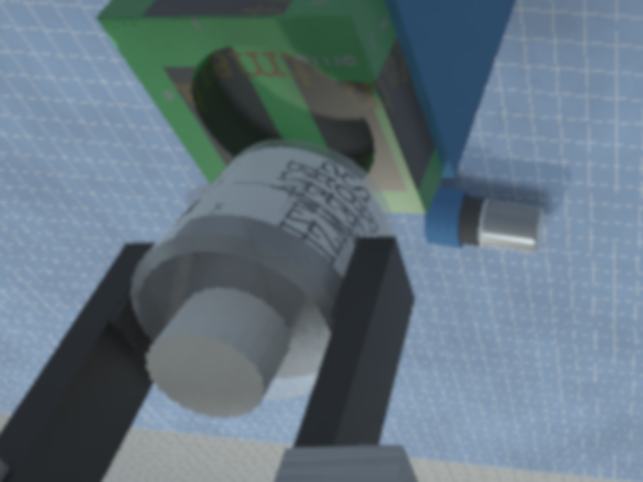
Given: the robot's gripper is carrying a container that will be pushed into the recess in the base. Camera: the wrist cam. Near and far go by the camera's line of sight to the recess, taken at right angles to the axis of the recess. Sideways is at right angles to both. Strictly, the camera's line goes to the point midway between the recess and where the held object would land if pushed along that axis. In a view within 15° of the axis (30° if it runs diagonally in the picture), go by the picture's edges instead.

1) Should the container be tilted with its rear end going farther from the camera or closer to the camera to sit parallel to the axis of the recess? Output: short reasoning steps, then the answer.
If it were straight, the container would be seen about 52° from end-on
It's seen about 35° from end-on
Its rear end leans 52 - 35 = 17° closer to the camera, so its leading end points farther from the camera
So: Farther
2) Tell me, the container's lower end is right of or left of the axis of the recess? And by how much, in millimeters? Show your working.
Leading end at (312, 215), recess at (285, 125)
Gap along the axis ≈ 19.0 mm
Pushed straight in, it lands at (342, 153)
Its miss has a component of 62.8 px right
Scale that way ≈ 5.12 px/mm
Offset = 62.8 / 5.12 = 12.3 mm
So: 12.3 mm right
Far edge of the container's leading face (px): (283, 264)
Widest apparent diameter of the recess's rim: 202 px
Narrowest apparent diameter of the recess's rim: 120 px
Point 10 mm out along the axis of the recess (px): (268, 157)
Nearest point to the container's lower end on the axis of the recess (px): (251, 187)
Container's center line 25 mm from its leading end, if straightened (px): (266, 309)
